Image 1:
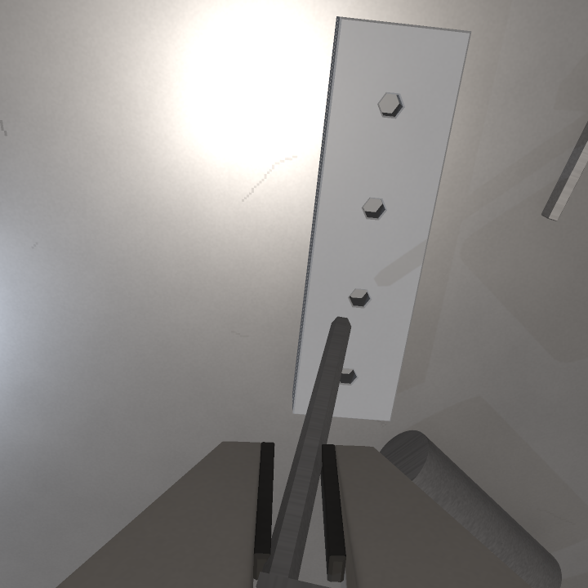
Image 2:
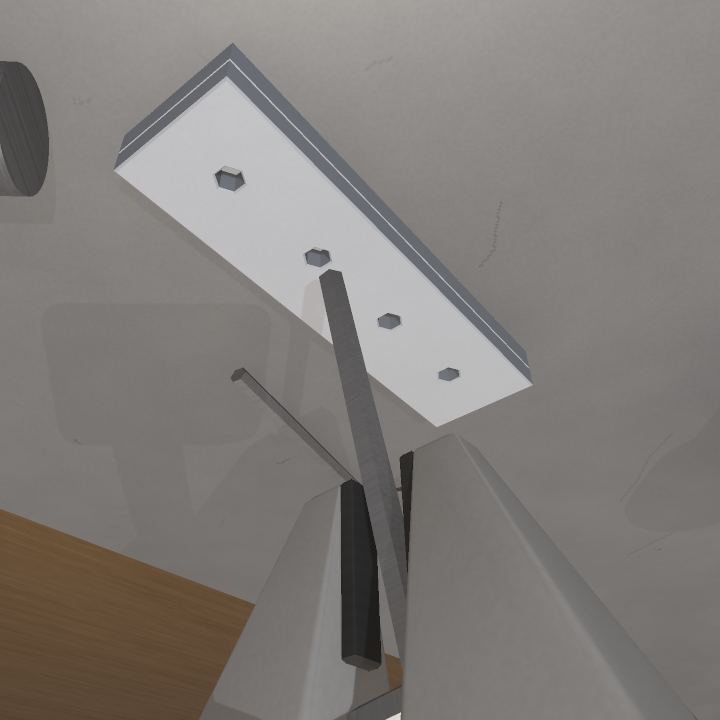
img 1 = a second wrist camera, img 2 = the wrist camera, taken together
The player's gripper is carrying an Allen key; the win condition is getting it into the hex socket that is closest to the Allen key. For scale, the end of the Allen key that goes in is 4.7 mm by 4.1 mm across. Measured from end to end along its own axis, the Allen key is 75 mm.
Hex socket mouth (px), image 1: (359, 298)
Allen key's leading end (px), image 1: (341, 324)
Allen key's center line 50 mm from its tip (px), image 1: (306, 469)
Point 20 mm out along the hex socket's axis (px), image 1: (369, 338)
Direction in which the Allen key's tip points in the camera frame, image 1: [0.18, -0.41, 0.89]
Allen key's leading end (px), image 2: (331, 278)
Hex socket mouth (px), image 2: (317, 258)
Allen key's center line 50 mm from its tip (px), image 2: (385, 513)
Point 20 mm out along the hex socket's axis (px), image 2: (316, 337)
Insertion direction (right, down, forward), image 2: [-0.02, -0.77, 0.64]
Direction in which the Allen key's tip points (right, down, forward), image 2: [-0.17, -0.68, 0.72]
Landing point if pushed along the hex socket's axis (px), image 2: (331, 239)
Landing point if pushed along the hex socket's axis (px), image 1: (338, 304)
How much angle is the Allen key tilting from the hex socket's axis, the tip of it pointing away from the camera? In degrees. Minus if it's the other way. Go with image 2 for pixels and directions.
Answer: +7.4
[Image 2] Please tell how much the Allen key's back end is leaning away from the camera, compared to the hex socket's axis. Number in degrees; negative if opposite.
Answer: -7.4
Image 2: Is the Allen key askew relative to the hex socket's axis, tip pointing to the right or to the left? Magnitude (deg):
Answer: Left, 7.9 deg
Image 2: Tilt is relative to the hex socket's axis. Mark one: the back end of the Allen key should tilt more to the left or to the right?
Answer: left
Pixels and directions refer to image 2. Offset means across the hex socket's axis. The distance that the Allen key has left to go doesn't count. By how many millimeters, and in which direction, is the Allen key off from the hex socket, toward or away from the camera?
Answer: 4.9 mm toward the camera
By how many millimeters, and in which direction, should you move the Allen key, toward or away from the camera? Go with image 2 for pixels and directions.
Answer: 4.9 mm away from the camera
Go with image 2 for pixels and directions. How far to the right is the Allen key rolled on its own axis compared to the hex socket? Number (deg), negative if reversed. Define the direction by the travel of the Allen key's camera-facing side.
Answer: 0.0
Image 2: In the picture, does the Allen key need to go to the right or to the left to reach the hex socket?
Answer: It needs to go to the left.
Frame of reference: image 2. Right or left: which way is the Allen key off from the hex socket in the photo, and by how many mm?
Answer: Right, 2.5 mm
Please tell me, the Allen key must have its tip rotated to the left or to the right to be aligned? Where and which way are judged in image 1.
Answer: To the left.
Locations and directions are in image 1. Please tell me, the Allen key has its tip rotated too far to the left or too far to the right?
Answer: Too far to the right.
